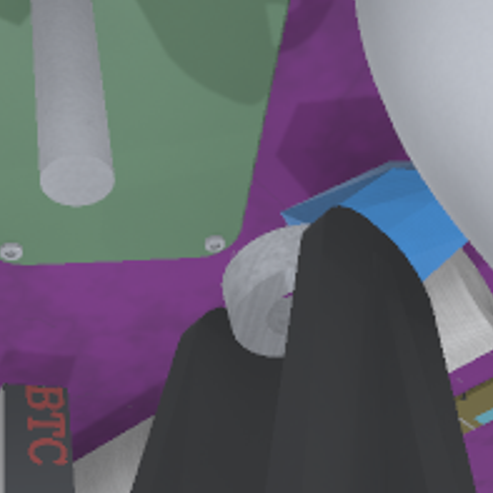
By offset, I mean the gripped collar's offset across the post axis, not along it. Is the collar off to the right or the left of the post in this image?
The right
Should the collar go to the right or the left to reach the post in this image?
The left
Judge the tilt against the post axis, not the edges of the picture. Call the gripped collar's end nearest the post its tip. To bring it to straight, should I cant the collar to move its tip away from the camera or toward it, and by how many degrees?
Tip toward the camera, 2°
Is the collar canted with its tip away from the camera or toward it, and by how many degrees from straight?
Tip away from the camera, 2°
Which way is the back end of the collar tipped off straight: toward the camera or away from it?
The back end is tipped toward the camera.
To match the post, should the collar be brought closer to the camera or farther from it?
Closer
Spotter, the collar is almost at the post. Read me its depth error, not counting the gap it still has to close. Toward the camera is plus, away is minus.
-24 mm
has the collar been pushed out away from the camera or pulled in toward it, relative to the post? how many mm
pushed out away from the camera, 24 mm
